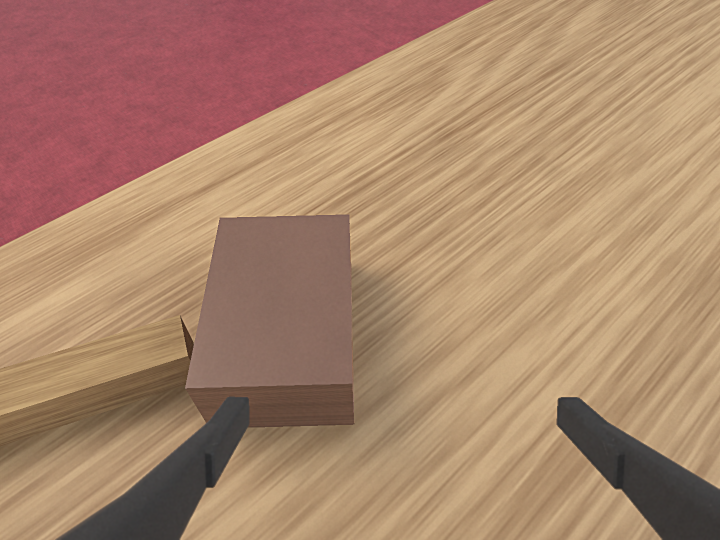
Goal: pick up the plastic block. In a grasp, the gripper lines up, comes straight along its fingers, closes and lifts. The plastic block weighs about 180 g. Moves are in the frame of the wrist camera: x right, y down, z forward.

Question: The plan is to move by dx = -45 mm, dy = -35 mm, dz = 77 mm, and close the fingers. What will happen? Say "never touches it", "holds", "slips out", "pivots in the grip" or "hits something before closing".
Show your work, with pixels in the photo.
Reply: Open fingertips: (182, 279) and (381, 278)
Their height above the table: 37 mm
Way in: clear.
The fingers overlap it by 4 mm from their tips.
Width at the pads: 60 mm
Once gripped, the pads press on it head-on.
Weight: about 180 g
Center of mass: (283, 315)
The pads can hold that.
Answer: holds

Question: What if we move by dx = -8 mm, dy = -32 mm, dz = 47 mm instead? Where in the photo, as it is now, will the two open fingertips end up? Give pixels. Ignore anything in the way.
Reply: (255, 290) and (486, 290)

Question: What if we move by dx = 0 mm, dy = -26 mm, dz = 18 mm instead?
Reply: (262, 313) and (534, 313)

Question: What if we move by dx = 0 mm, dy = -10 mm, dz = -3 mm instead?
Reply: (247, 375) and (560, 375)

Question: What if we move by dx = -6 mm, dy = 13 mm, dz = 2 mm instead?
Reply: (228, 456) and (531, 456)

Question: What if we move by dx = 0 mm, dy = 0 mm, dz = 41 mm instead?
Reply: (274, 379) and (512, 380)
